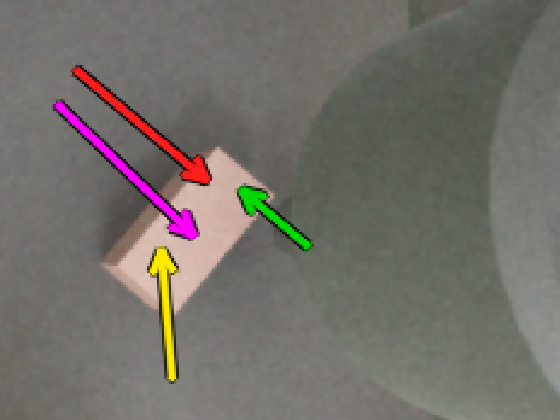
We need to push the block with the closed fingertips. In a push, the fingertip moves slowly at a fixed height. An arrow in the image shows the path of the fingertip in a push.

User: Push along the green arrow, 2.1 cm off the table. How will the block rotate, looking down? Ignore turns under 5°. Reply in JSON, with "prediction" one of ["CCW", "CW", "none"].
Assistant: {"prediction": "CCW"}

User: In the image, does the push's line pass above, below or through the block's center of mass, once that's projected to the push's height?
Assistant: Above it

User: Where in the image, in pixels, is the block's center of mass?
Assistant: (182, 231)

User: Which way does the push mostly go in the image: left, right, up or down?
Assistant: left

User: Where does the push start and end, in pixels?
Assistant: From (307, 245) to (242, 191)
